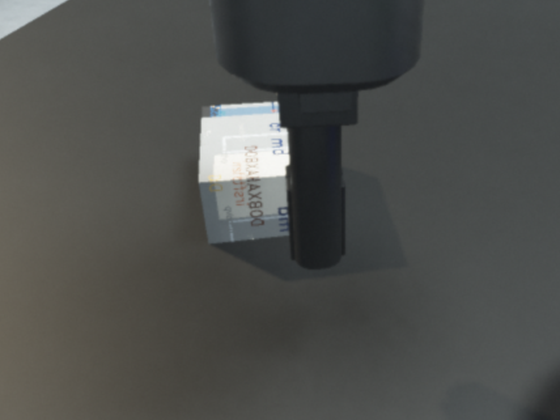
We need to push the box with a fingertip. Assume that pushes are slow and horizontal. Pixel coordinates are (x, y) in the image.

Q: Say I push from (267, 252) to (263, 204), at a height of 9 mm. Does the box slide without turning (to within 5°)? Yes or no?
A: Yes
